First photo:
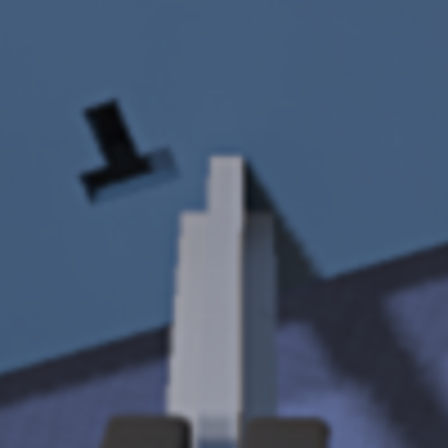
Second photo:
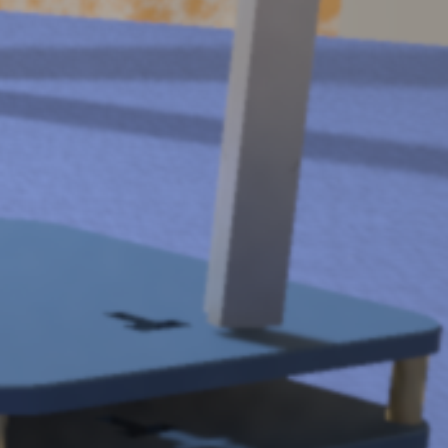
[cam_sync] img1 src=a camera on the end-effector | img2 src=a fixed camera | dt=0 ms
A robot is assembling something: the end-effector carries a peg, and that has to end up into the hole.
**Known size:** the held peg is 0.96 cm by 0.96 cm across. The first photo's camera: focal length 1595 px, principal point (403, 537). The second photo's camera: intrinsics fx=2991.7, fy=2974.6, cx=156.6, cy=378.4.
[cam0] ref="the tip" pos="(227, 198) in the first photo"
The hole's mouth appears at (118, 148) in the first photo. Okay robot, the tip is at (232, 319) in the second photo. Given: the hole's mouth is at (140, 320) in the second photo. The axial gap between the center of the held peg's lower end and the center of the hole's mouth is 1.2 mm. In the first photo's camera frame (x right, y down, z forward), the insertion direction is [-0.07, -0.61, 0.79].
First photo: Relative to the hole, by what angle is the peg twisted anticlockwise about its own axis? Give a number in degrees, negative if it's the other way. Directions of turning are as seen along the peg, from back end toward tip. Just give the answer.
-18.4
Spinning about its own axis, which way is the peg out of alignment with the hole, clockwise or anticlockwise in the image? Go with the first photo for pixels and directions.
It's out clockwise.
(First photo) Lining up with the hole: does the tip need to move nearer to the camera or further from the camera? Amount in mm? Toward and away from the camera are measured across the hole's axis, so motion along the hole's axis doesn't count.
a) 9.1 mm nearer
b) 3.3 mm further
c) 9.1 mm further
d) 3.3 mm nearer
d
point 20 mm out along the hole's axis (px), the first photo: (102, 239)
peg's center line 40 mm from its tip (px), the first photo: (221, 411)
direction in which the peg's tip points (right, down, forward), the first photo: [-0.07, -0.62, 0.78]
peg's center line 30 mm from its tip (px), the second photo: (257, 94)
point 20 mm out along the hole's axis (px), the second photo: (154, 171)
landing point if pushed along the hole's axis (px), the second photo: (231, 327)
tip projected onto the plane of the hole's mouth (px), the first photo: (227, 193)
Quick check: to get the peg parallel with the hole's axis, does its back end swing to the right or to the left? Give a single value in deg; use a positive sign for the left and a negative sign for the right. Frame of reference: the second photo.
0.5
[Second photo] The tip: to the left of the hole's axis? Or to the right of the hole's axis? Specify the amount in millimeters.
right, 12.0 mm
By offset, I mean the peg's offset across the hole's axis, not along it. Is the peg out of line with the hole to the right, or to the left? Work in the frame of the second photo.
right
